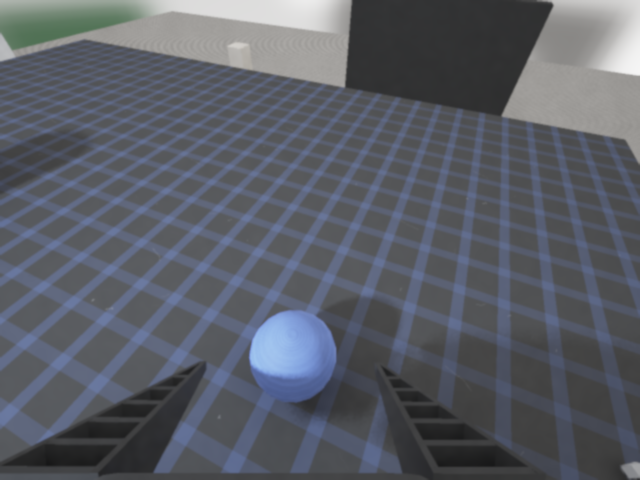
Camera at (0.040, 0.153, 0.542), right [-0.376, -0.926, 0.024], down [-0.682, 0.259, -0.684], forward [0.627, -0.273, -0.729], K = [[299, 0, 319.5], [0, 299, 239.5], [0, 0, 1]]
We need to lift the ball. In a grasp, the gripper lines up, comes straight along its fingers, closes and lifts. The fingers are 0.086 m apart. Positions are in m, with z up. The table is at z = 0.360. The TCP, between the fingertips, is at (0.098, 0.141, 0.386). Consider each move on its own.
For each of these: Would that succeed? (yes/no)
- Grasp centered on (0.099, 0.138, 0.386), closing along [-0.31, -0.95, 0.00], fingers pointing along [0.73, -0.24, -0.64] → yes
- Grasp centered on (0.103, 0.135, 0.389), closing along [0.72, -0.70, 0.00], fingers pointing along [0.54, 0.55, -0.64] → yes
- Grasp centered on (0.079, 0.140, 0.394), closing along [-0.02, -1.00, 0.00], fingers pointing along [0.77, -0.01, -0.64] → no
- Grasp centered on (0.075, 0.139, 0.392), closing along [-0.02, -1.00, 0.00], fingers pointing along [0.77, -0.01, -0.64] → no
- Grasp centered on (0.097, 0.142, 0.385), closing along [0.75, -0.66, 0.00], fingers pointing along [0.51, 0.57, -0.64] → yes
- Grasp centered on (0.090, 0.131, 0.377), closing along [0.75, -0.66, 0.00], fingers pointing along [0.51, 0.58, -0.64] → no
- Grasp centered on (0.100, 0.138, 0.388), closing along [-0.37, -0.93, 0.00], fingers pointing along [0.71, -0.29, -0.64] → yes
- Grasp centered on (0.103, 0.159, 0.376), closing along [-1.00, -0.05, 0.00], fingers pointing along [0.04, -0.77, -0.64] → no
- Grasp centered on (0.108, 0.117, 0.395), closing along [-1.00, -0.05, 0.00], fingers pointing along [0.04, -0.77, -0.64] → no
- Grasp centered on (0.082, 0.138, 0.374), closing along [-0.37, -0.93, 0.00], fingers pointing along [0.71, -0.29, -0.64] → no
